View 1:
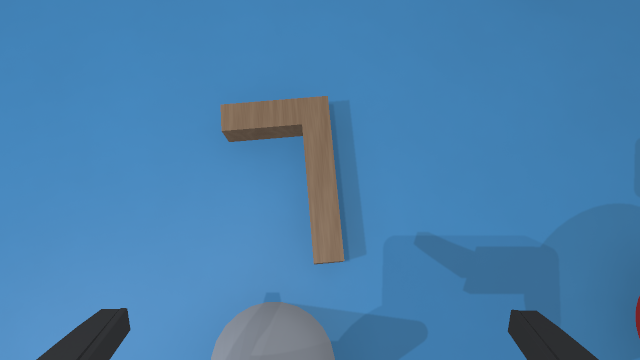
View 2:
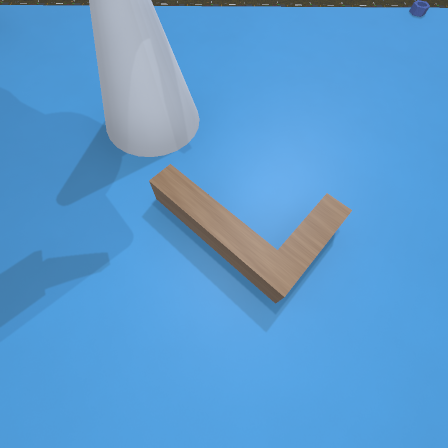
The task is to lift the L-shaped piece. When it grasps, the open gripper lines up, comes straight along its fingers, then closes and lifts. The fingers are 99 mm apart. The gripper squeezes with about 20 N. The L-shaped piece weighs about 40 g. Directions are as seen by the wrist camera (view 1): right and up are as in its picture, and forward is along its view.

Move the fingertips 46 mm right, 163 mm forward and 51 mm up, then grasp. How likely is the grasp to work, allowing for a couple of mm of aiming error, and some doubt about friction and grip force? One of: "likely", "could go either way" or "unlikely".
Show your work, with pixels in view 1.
Open fingertips: (314, 157) and (464, 157)
Their height above the table: 13 mm
Way in: a finger hits the L-shaped piece at (313, 166).
Answer: unlikely

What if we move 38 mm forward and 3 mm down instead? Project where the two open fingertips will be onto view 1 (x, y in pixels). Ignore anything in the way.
(179, 289) and (459, 290)

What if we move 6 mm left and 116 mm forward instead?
(217, 246) and (398, 247)

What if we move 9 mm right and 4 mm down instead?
(163, 334) and (542, 336)
